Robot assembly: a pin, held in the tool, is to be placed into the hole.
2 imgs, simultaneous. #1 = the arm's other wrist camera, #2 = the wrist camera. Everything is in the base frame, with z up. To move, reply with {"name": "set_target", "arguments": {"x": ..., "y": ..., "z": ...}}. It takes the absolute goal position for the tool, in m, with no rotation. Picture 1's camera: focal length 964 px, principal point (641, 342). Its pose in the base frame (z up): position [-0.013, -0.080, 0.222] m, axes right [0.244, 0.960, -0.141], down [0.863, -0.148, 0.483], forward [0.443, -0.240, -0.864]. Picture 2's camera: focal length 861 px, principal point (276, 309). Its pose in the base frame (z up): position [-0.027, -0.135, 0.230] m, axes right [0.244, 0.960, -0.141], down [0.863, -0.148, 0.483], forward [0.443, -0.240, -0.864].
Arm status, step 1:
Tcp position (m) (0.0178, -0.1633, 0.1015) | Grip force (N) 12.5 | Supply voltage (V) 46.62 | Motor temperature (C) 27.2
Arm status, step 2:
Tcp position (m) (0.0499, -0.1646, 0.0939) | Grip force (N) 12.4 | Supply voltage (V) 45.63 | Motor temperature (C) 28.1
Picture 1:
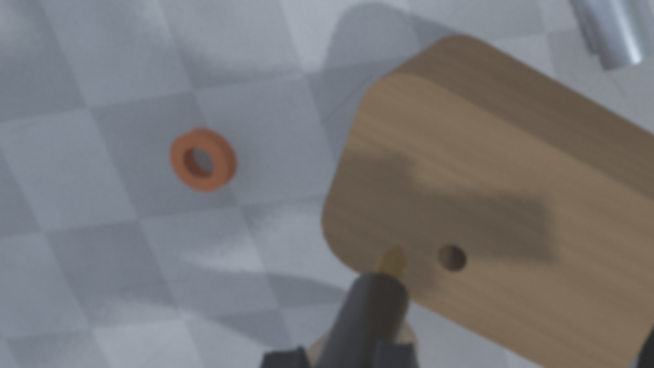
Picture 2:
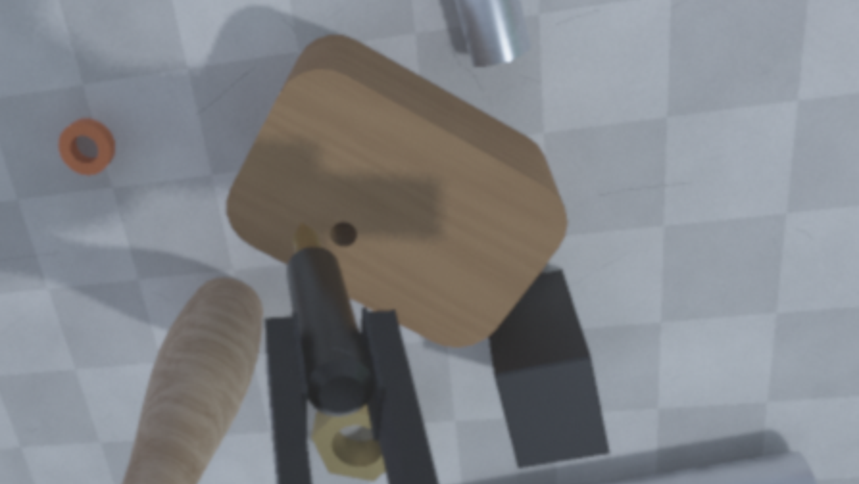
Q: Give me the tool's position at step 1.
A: (0.0178, -0.1633, 0.1015)

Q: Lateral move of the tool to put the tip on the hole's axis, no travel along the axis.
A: {"name": "set_target", "arguments": {"x": 0.0564, "y": -0.1562, "z": 0.0939}}
